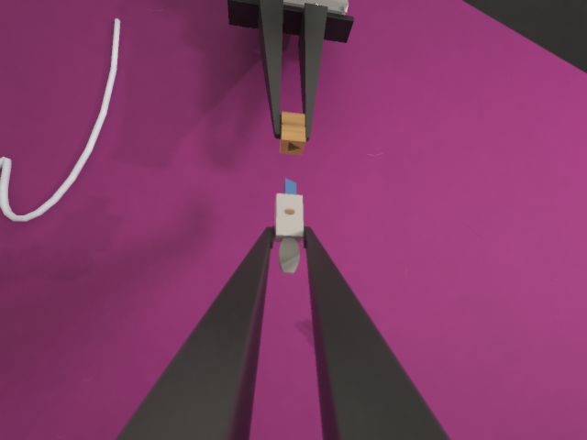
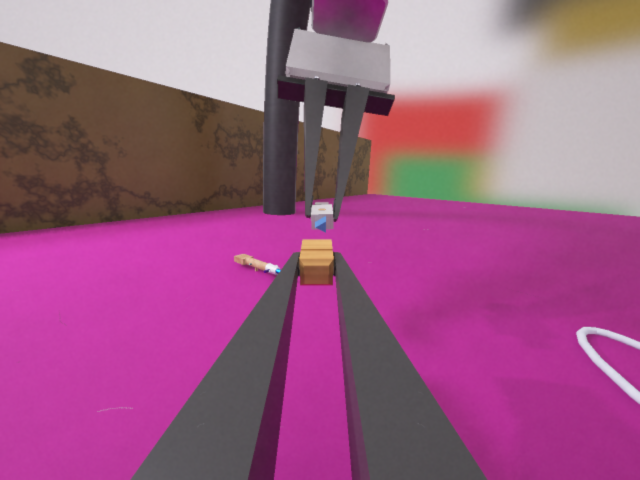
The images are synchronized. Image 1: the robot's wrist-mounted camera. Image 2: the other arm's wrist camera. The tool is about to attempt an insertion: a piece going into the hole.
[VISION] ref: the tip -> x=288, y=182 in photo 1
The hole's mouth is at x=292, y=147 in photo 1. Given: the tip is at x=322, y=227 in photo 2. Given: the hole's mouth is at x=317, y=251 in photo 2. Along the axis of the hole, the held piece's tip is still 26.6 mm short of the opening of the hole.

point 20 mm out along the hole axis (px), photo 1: x=292, y=175
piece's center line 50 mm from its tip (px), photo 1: x=288, y=272
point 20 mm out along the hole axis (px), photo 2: x=317, y=237
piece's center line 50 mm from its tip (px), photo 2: x=321, y=205
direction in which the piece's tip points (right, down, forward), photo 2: [0.00, 0.37, -0.93]
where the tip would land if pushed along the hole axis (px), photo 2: x=322, y=245
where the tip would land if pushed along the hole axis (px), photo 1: x=288, y=143
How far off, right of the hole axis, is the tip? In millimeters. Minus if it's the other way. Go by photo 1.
-2.3
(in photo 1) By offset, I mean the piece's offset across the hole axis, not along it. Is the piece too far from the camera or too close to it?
Too close to the camera, by 3.8 mm.
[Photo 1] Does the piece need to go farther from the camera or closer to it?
Farther from the camera, by 3.8 mm.
